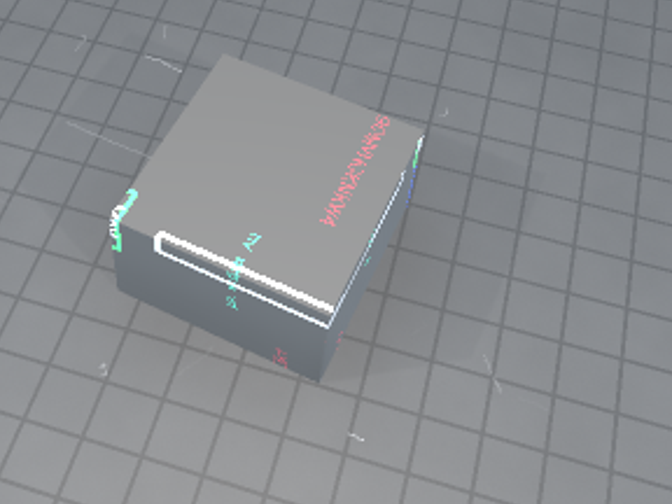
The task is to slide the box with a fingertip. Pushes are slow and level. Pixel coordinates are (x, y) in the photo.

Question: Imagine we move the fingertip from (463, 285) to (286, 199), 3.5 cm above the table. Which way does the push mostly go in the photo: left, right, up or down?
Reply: left

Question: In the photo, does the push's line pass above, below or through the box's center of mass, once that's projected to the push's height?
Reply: Through it

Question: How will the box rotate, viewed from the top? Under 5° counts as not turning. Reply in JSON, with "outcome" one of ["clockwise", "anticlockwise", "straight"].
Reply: {"outcome": "straight"}
